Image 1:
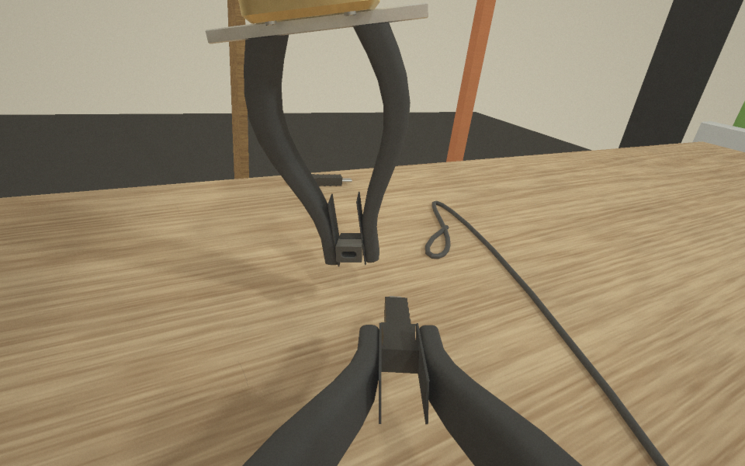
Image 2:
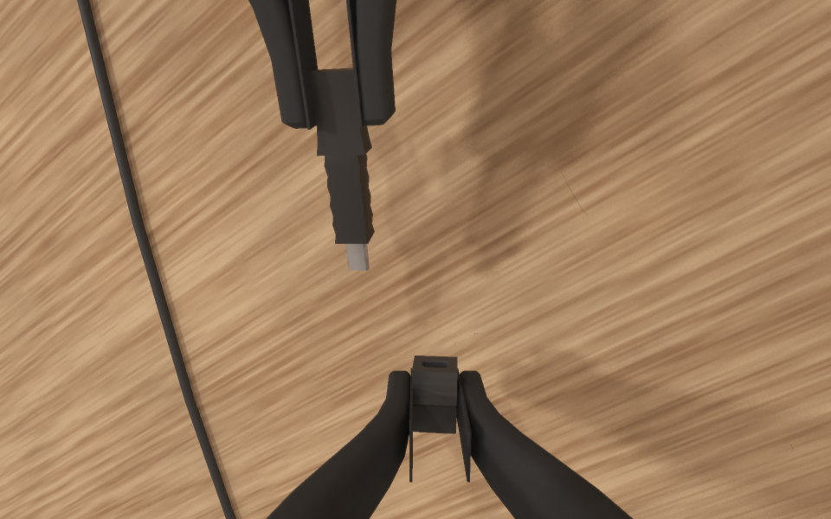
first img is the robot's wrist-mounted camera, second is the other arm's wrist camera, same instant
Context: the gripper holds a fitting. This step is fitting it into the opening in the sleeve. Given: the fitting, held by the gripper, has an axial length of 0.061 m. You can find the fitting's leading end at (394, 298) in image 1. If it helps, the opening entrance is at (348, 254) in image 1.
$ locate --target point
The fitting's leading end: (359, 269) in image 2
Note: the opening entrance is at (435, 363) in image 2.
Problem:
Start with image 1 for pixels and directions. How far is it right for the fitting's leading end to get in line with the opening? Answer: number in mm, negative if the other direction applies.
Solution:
-27.1
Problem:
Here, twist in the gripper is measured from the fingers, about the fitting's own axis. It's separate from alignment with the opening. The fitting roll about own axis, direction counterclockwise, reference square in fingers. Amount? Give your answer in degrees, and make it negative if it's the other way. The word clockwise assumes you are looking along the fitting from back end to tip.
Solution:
-3
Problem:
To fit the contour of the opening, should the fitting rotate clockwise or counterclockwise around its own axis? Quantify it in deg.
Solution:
3° counterclockwise
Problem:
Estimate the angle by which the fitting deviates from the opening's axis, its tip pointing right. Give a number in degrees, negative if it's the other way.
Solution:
-1
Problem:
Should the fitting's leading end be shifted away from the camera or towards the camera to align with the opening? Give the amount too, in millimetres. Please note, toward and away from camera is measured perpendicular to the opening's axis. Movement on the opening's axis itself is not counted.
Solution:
8.6 mm towards
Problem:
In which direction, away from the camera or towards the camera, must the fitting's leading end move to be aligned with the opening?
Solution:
towards
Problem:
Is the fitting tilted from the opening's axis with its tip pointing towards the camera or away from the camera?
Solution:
away
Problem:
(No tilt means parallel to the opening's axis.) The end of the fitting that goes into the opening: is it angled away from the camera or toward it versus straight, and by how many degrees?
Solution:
Away from the camera, 6°
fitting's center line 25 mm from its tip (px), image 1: (396, 319)
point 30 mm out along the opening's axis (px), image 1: (342, 277)
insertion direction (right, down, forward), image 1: [0.05, -0.33, 0.94]
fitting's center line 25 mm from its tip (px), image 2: (350, 196)
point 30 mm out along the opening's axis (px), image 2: (435, 276)
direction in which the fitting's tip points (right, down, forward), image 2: [0.05, 0.90, 0.44]
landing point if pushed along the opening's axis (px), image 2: (363, 342)
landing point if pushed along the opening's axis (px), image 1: (395, 275)
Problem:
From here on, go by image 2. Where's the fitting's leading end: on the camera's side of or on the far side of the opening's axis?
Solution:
far side
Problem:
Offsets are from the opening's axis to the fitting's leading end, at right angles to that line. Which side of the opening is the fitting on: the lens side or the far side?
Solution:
the far side
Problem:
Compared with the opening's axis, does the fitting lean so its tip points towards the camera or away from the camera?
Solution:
away
